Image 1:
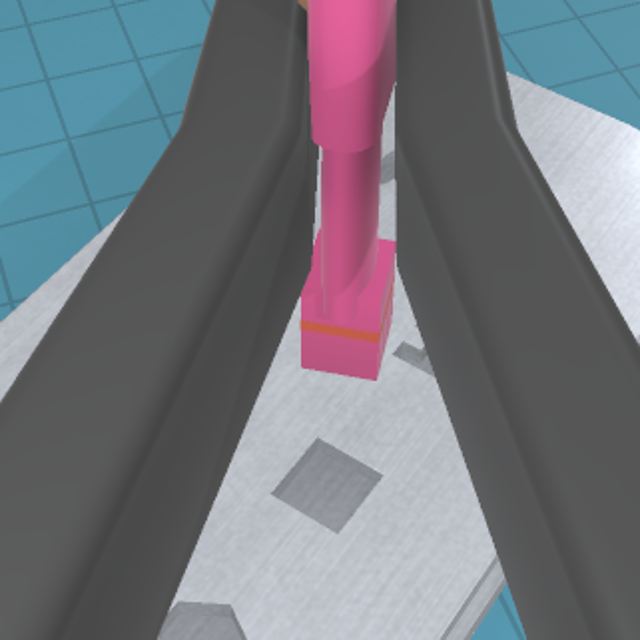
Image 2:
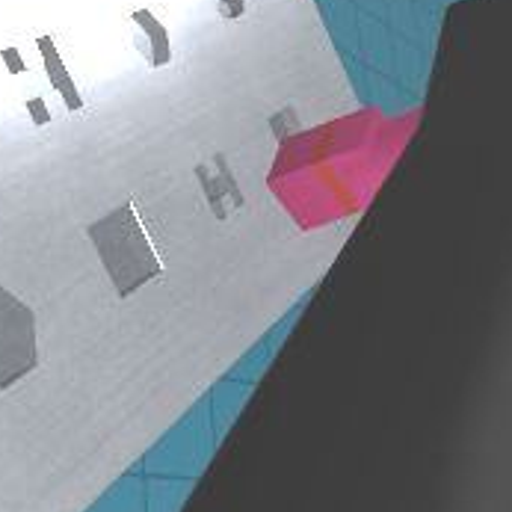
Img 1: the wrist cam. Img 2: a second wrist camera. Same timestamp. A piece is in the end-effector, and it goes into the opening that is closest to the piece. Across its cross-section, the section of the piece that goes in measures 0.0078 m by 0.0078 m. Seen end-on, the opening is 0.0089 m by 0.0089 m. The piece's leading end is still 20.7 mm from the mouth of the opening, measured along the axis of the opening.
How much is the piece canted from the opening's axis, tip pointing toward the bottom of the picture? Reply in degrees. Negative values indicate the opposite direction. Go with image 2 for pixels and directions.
0

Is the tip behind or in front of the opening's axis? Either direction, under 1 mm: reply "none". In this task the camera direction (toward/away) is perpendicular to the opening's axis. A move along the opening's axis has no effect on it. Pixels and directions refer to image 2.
Behind

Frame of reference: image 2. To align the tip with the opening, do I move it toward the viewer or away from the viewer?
Toward

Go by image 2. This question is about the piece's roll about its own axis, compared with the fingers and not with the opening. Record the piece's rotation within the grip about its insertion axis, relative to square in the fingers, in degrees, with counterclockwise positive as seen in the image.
-10°

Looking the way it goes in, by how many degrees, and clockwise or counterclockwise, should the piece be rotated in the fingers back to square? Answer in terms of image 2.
It should be rotated 10° counterclockwise back to square.

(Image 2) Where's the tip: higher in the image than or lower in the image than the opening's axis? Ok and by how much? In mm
0.3 mm higher

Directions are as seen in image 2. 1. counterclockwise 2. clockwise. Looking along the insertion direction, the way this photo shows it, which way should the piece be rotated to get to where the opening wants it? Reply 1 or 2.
2

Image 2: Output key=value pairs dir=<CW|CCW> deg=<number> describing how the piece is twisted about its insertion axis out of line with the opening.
dir=CCW deg=22
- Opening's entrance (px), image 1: (327, 483)
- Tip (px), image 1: (347, 346)
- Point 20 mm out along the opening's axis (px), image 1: (328, 369)
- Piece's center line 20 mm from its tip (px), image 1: (350, 209)
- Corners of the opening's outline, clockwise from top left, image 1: (317, 436), (383, 474), (337, 532), (270, 492)
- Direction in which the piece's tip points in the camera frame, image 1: [-0.05, 0.75, 0.66]
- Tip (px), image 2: (291, 185)
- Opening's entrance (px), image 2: (126, 248)
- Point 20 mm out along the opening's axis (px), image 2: (273, 195)
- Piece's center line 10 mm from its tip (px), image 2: (367, 157)
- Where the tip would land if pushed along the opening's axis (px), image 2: (141, 240)
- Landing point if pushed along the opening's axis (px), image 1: (344, 464)
